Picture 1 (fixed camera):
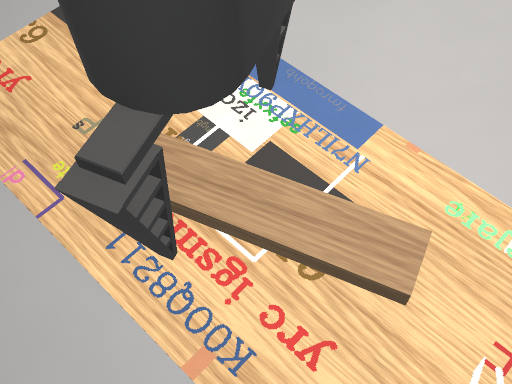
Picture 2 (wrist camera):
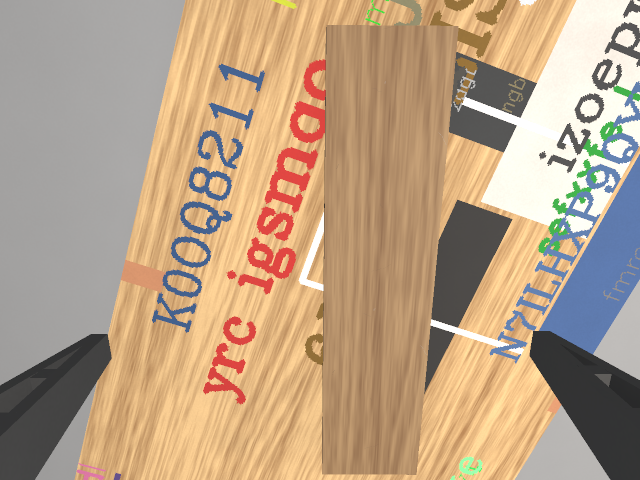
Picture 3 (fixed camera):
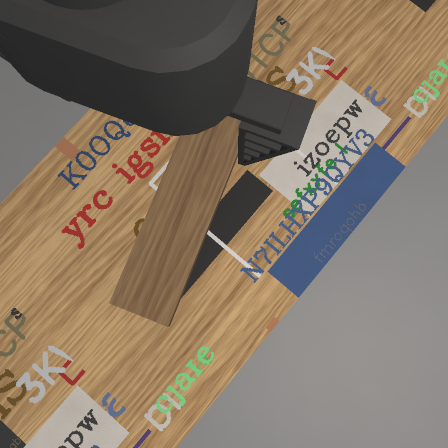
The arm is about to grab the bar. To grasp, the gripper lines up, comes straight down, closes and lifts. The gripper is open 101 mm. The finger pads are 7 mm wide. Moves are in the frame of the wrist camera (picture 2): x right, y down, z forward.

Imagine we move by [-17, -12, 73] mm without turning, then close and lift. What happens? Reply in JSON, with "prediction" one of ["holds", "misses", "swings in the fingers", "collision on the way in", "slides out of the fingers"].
{"prediction": "collision on the way in"}
